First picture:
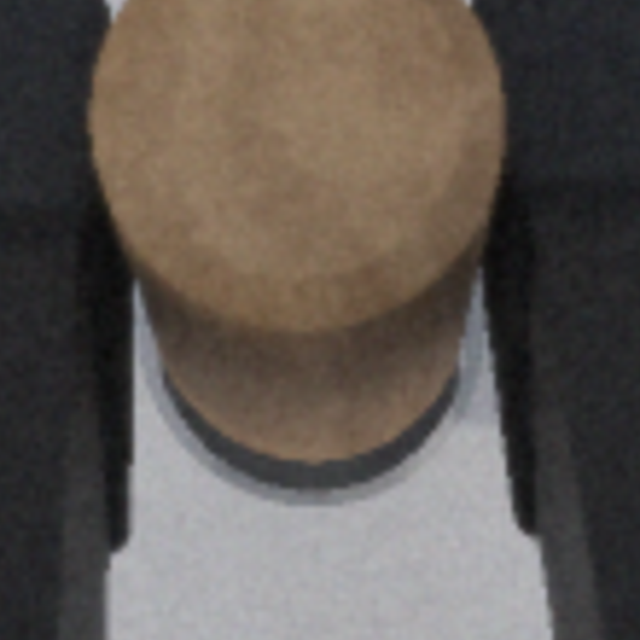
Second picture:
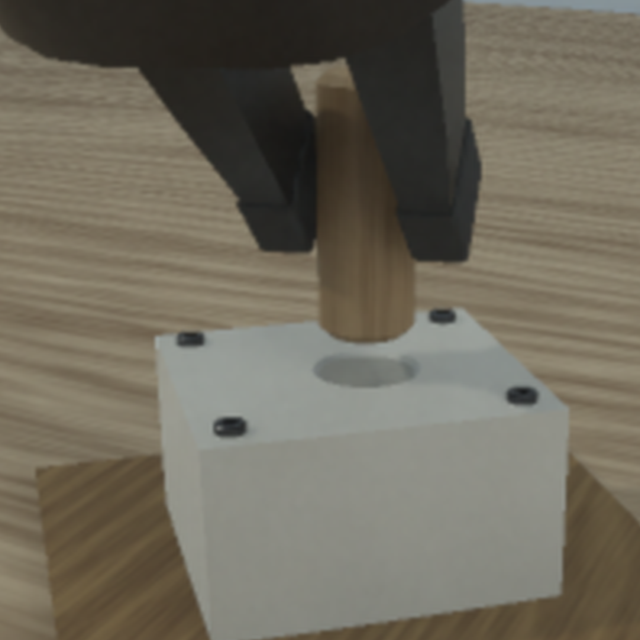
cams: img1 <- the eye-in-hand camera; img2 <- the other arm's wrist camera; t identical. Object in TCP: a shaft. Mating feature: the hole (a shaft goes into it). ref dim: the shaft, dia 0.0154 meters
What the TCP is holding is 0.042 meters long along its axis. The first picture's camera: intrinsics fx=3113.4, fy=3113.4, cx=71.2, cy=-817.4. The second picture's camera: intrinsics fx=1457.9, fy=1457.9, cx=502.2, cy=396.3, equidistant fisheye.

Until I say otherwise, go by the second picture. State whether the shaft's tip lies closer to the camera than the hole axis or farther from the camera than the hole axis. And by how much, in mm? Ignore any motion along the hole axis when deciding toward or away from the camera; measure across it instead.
Farther, 0.1 mm
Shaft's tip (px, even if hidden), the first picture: (307, 295)
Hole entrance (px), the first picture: (309, 318)
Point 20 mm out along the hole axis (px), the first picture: (304, 246)
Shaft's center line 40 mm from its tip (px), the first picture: (296, 115)
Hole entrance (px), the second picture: (366, 368)
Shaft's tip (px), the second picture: (366, 331)
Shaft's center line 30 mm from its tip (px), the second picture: (365, 147)
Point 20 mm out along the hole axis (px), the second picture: (366, 248)
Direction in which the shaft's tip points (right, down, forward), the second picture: [-0.02, 0.93, 0.36]
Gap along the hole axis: 6.2 mm
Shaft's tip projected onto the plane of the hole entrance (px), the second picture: (367, 368)
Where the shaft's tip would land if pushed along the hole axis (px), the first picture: (309, 316)
